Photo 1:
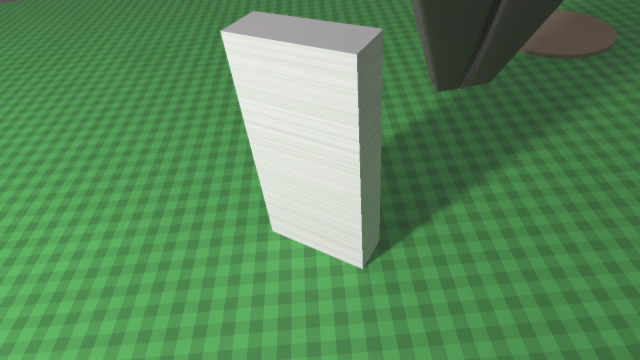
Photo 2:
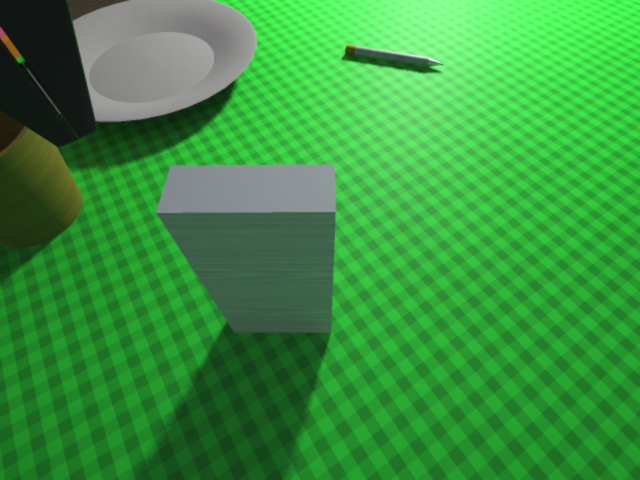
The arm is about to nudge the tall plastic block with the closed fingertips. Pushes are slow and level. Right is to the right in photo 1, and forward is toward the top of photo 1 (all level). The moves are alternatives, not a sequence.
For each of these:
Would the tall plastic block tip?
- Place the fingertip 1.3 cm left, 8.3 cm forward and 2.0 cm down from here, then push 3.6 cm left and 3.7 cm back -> Yes
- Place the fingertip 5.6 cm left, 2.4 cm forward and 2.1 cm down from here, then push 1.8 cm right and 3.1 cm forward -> Yes
